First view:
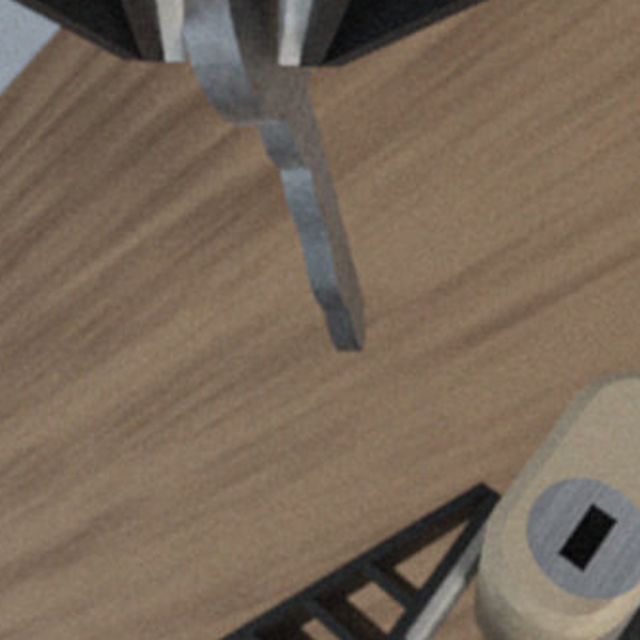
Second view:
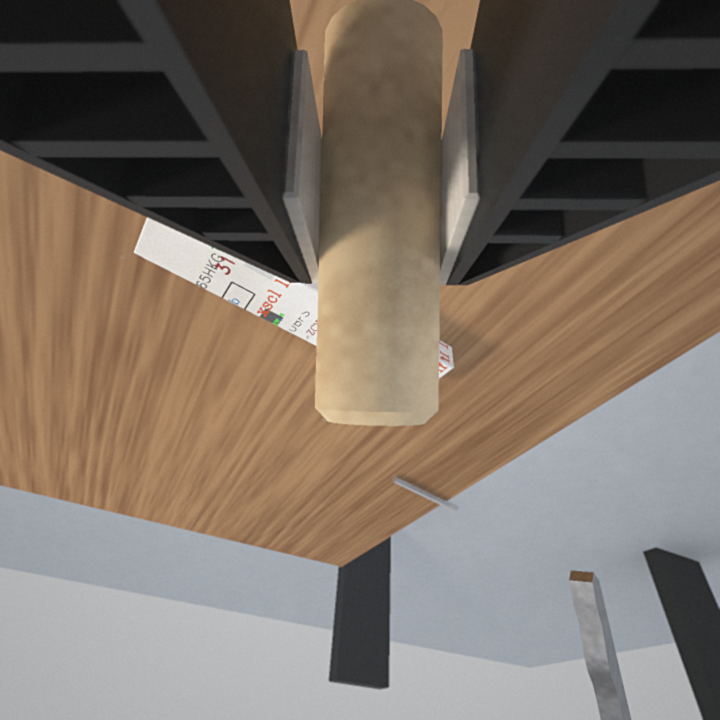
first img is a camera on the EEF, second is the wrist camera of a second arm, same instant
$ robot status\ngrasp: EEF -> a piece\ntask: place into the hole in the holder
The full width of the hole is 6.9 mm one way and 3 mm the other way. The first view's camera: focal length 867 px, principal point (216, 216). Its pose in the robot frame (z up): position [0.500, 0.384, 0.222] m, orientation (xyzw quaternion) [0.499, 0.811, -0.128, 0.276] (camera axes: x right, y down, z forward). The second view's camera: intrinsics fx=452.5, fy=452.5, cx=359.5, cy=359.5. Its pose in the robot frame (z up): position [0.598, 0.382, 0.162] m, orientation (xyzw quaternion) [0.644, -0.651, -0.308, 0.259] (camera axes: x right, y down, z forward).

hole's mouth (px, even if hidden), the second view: (368, 419)
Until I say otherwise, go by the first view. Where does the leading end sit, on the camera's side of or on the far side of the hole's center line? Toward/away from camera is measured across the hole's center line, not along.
far side
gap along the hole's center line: 19 mm
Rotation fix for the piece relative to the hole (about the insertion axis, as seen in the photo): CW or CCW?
CW
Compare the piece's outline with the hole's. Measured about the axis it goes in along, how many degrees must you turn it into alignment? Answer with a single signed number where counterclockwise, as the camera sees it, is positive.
-30.4 degrees
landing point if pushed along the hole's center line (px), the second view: (580, 426)
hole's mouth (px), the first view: (587, 537)
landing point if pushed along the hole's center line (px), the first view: (365, 404)
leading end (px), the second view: (581, 576)
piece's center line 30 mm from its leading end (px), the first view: (282, 103)
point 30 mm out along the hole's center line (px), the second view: (363, 643)
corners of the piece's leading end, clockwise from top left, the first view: (340, 337), (365, 337), (362, 352), (336, 351)
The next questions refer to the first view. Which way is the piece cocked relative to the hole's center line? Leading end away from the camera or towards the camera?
towards
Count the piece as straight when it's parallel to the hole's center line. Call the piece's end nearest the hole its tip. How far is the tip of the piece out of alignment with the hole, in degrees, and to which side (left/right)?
8.8 degrees, right
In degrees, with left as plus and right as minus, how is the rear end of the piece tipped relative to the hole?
+8.8°
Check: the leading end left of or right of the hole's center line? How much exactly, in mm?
left, 25 mm
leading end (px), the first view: (351, 344)
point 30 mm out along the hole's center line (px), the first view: (638, 461)
